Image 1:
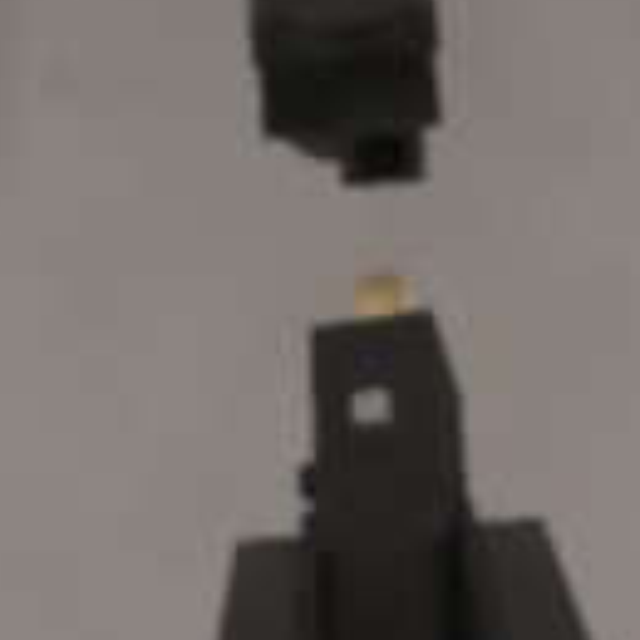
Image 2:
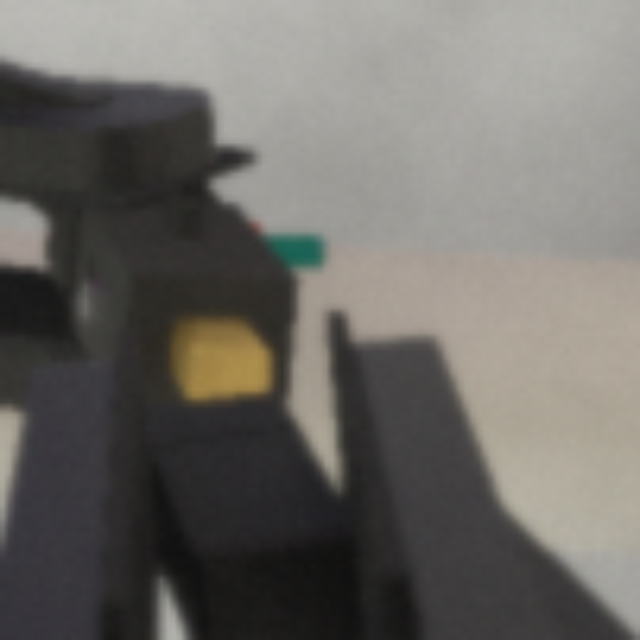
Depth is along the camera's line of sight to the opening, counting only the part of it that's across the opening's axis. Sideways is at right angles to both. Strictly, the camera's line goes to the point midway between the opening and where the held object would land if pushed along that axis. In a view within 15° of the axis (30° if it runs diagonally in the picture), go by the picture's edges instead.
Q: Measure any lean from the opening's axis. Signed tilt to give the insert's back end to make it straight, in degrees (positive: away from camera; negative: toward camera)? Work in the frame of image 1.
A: +3.3°

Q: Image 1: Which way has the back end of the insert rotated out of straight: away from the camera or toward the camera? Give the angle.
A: Toward the camera, 3.3°

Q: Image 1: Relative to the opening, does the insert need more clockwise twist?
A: Yes.

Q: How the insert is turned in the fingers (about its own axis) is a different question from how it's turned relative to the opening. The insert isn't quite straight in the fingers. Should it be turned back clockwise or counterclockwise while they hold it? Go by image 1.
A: It should be turned back clockwise, 9.7 degrees.

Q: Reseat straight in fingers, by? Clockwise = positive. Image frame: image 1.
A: +9.7°

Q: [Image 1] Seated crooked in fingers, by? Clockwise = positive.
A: -9.7°

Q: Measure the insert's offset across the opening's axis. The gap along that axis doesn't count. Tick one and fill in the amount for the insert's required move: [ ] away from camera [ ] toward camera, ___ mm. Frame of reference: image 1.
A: Toward camera, 3.0 mm

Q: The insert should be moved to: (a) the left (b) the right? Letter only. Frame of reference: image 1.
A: b

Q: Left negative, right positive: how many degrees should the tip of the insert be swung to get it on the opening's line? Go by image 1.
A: -2.6°

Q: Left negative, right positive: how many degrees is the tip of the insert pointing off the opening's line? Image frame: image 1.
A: 2.6°

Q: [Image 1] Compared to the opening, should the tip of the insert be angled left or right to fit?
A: Left.
